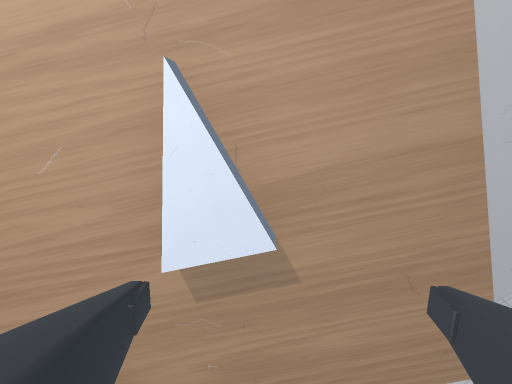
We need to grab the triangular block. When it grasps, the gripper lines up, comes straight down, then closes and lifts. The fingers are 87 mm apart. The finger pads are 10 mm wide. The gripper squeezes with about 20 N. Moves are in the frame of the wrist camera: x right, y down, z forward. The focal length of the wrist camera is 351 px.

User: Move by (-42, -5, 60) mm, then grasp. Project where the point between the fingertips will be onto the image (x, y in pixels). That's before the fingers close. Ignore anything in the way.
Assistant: (190, 249)

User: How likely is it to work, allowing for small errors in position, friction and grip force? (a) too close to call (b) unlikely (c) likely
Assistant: c

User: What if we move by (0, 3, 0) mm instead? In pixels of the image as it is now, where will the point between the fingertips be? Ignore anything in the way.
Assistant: (287, 305)

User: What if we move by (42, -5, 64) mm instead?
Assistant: (361, 248)

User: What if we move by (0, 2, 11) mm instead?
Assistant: (285, 291)
